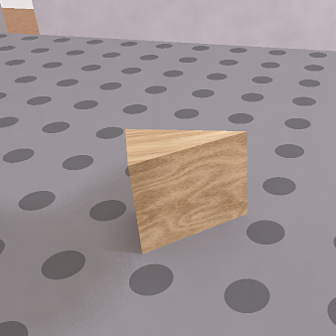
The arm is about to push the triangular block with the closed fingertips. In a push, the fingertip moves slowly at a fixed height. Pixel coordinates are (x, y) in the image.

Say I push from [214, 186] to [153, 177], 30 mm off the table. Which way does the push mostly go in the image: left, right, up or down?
left

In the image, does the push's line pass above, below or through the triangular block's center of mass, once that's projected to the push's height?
Below it

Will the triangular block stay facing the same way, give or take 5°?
No.
